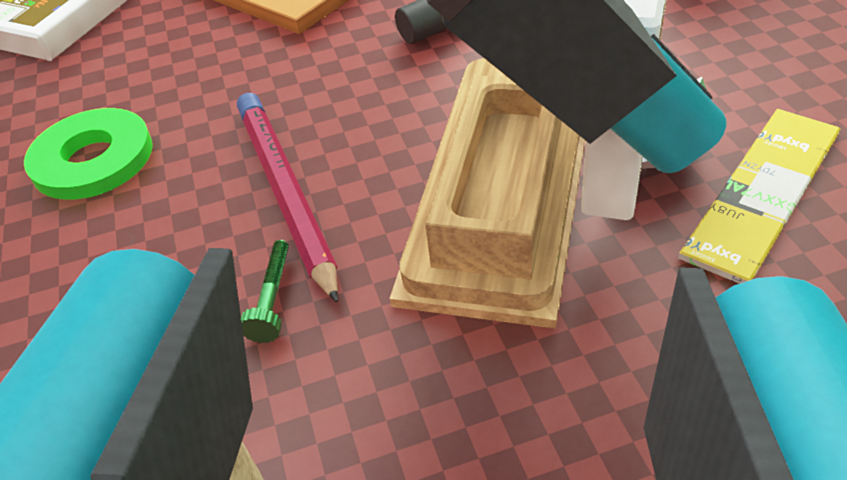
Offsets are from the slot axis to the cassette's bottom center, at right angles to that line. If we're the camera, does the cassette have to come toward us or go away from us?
away from us
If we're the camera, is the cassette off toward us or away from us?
toward us
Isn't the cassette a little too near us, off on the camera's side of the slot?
Yes
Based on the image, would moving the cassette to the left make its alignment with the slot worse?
No
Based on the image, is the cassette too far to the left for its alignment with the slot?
No
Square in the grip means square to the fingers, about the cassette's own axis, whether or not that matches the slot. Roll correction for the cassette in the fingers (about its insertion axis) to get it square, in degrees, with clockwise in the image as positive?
-27°
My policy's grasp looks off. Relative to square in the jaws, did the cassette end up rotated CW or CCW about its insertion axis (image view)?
CW
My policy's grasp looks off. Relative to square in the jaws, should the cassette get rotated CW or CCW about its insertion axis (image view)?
CCW
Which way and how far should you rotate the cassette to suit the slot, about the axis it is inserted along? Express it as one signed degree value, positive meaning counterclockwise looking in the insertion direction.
+3°
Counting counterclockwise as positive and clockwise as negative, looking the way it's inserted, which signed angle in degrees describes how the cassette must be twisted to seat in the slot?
3°
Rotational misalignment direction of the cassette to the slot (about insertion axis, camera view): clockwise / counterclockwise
clockwise
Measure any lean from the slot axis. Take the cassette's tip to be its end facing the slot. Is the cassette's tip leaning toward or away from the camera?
It's leaning away from the camera.
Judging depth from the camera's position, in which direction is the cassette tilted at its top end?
Toward the camera's position
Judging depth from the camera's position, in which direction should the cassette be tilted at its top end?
Away from the camera's position
